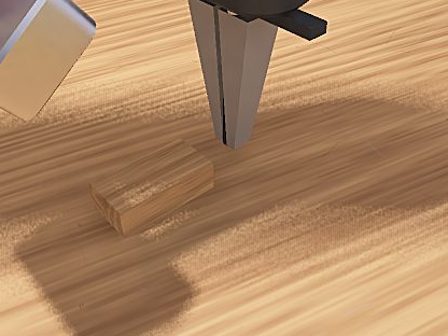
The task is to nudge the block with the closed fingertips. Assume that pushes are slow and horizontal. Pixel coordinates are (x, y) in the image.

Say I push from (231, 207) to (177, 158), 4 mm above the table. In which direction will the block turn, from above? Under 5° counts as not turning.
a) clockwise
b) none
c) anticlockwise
c
